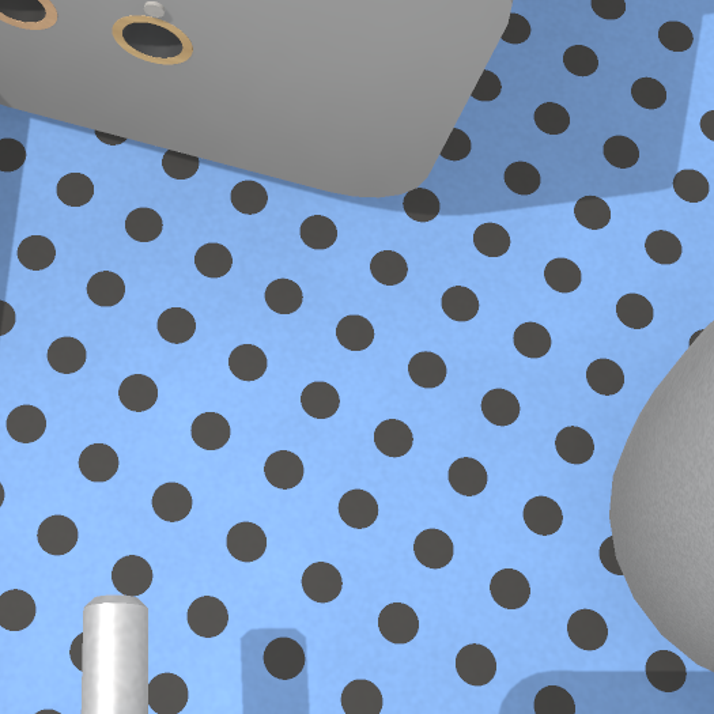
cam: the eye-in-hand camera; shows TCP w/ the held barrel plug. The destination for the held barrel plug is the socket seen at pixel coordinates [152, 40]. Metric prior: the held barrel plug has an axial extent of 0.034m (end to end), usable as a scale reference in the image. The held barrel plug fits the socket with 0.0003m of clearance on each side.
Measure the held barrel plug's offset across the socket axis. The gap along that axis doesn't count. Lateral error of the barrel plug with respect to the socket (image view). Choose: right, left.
Right
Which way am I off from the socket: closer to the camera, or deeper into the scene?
Closer to the camera.
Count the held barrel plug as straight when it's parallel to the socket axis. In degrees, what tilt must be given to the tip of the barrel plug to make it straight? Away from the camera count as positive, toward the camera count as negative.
-3°
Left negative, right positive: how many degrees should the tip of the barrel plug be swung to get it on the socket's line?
15°
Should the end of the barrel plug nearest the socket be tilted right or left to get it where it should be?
right
